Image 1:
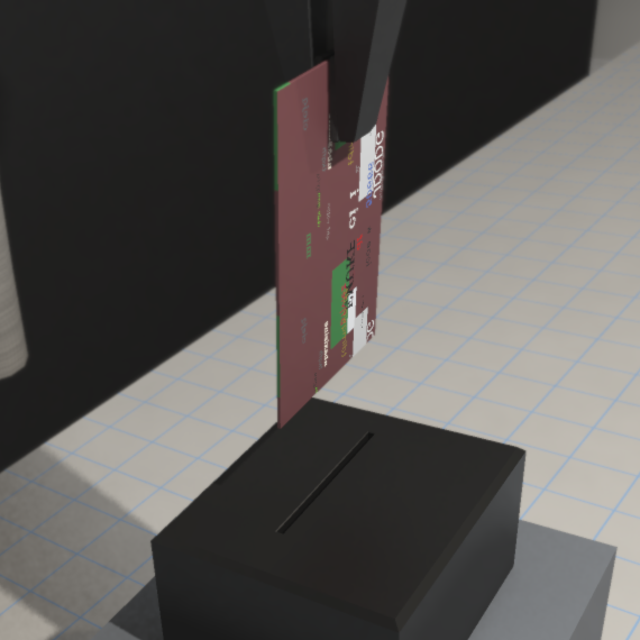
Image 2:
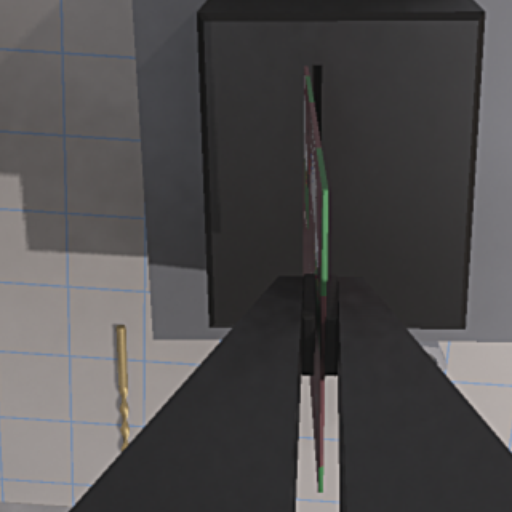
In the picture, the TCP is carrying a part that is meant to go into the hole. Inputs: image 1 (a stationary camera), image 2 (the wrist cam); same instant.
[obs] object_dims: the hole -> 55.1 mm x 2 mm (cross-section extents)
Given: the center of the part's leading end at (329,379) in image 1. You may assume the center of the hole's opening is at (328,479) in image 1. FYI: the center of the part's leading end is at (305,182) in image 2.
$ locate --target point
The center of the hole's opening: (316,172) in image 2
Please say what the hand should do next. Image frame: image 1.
Swing the part's rear end 3 degrees away from the camera, pivoting on its tip. Move the part 1 mm left and 6 mm toward the camera. Then slide it straight in.
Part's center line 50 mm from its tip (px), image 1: (333,206)
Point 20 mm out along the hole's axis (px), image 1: (327,419)
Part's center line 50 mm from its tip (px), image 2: (313,265)
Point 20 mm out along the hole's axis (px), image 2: (316,195)
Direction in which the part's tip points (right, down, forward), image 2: [-0.02, -0.41, 0.91]
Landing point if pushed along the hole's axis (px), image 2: (307,151)
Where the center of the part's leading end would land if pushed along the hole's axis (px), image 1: (330,466)
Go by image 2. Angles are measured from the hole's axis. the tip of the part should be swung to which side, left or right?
right
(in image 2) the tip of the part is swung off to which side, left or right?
left
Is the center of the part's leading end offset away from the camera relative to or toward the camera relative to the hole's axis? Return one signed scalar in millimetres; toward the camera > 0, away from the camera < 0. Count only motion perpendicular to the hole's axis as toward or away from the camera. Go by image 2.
6
